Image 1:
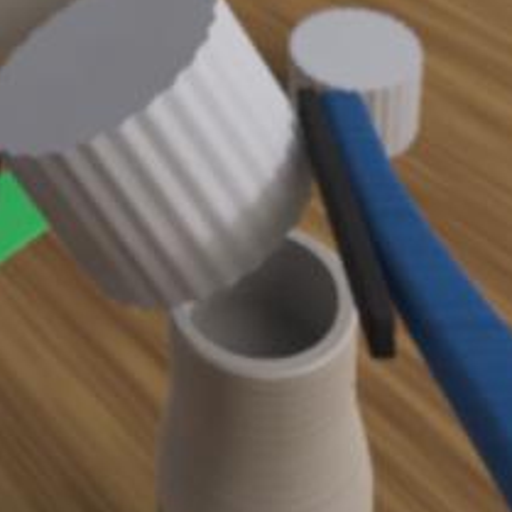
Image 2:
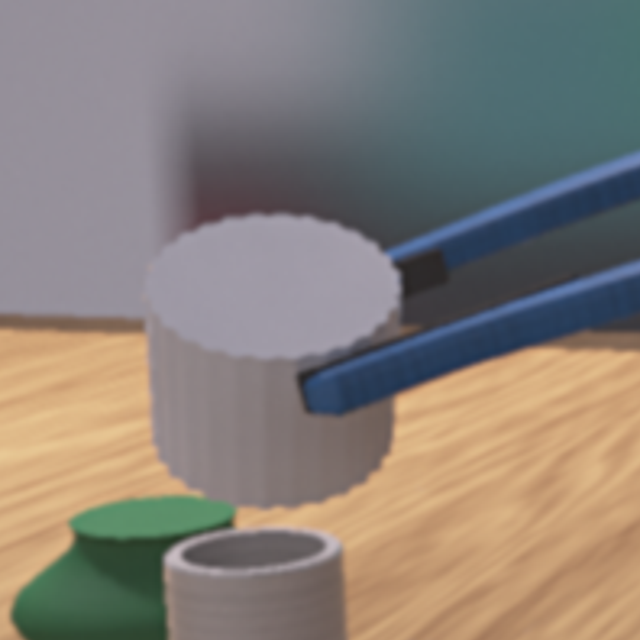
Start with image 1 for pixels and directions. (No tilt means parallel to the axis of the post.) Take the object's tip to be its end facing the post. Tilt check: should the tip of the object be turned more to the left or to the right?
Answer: left
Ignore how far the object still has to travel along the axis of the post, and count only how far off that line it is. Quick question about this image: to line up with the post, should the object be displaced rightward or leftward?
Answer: It should be displaced rightward.
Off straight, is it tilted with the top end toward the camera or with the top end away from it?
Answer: Top away
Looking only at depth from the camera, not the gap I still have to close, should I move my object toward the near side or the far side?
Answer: Toward the far side.
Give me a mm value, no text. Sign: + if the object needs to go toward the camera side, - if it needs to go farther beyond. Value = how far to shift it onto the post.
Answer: -1.7
